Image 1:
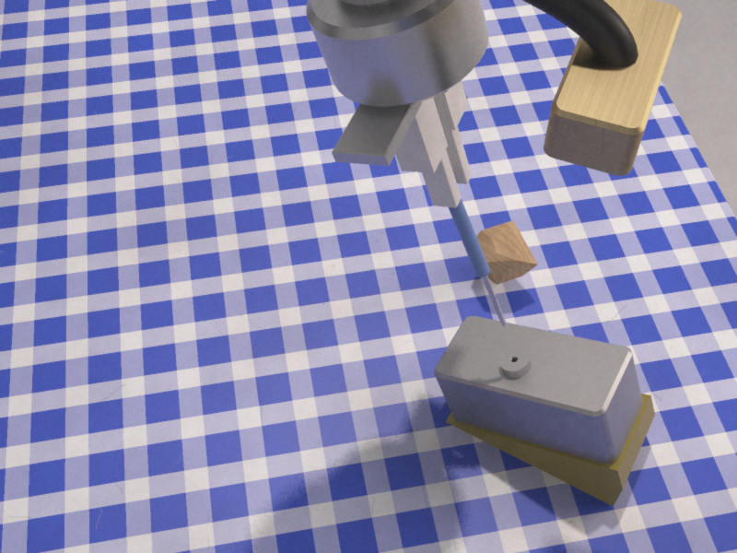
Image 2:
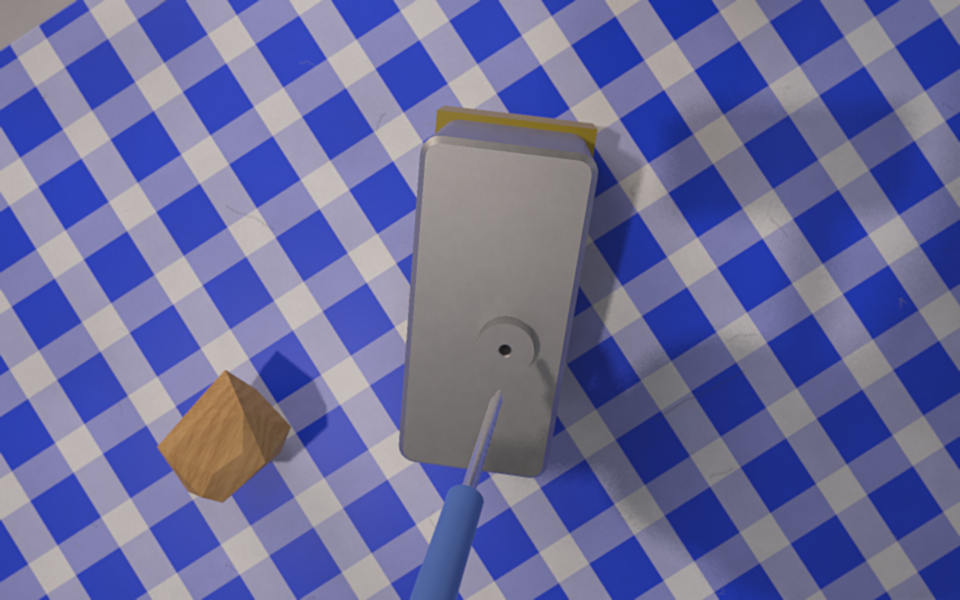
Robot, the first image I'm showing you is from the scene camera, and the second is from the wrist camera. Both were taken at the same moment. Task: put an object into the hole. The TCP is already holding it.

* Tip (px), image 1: (505,328)
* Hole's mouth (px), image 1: (514,359)
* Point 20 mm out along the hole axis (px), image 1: (505,334)
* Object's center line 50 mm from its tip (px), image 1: (473,249)
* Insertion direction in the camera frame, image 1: [0.33, 0.70, 0.64]
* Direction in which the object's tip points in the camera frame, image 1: [0.38, 0.79, 0.48]
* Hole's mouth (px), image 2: (505,350)
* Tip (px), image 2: (500,390)
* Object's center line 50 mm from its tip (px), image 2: (446,557)
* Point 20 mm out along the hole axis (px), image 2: (501,385)
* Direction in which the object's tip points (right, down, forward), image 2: [0.21, -0.48, 0.85]
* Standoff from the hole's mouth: 25 mm
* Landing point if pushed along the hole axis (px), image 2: (505,346)
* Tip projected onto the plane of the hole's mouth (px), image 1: (516,359)

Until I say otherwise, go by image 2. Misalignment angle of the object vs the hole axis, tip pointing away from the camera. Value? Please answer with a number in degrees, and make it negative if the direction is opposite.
-9

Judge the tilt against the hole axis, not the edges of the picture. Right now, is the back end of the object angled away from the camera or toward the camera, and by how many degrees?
Away from the camera, 9 degrees

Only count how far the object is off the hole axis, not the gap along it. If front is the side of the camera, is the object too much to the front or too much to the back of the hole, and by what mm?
Too much to the front, 1 mm.

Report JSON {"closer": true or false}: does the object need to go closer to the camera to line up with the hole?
{"closer": false}

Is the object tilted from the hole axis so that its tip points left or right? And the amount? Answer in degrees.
Right, 7°
